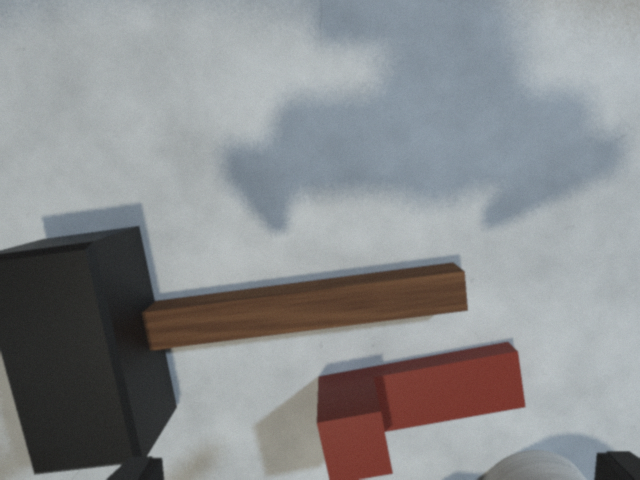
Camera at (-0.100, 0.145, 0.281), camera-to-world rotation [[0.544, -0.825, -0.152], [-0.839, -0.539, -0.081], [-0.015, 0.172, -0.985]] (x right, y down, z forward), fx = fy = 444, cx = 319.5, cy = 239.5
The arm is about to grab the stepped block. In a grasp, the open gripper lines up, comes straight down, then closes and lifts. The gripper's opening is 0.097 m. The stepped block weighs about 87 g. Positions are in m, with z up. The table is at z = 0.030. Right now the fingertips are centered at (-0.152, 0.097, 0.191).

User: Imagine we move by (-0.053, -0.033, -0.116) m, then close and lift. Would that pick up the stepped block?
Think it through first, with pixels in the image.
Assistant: Open fingertips: (251, 427) and (442, 425)
Their height above the table: 0.045 m
Way in: clear.
The fingers overlap it by 0.004 m from their tips.
Width at the pads: 0.033 m
Once gripped, the pads press on it about 5° from head-on.
Weight: about 87 g
Center of mass: (393, 405), 0.026 m horizontally from the middle of where it's gripped
The pads can hold that.
Answer: Yes
